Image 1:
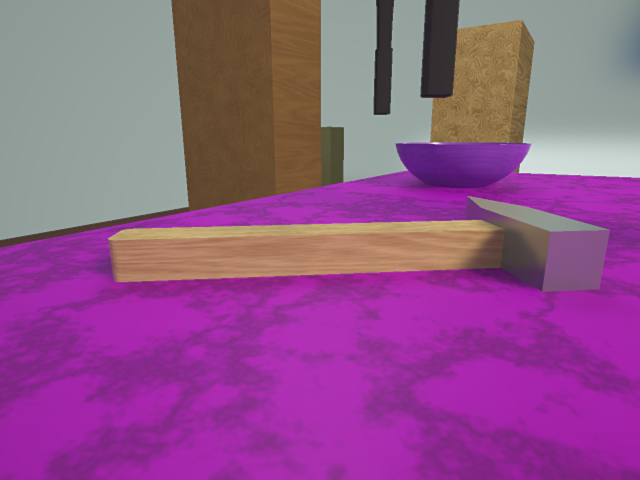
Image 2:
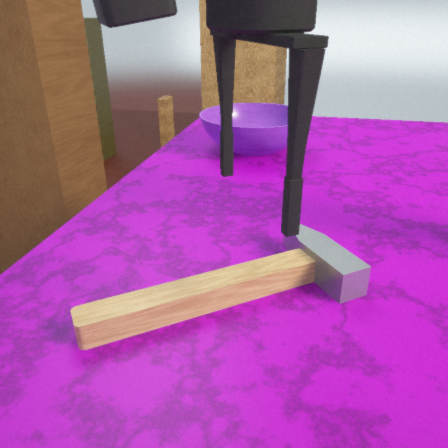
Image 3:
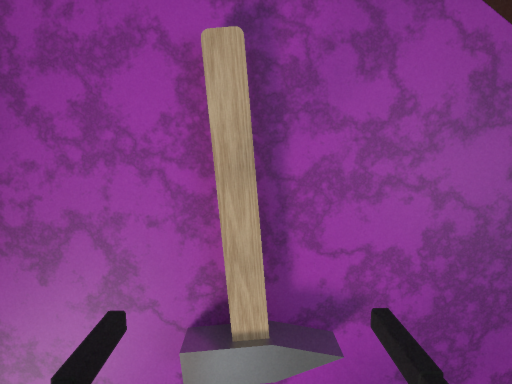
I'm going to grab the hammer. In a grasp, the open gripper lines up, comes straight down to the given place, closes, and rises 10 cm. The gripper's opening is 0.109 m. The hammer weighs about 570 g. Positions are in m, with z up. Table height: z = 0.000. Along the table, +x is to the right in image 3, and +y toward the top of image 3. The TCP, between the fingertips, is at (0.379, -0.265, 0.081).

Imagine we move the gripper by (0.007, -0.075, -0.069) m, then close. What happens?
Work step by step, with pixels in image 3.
Open fingertips: (183, 361) and (335, 358)
Their height above the table: 0.012 m
Way in: clear.
The fingers overlap it by 0.015 m from their tips.
They meet a corner or a slope.
That's too steep for friction to hold.
Answer: It slips out as the fingers close.
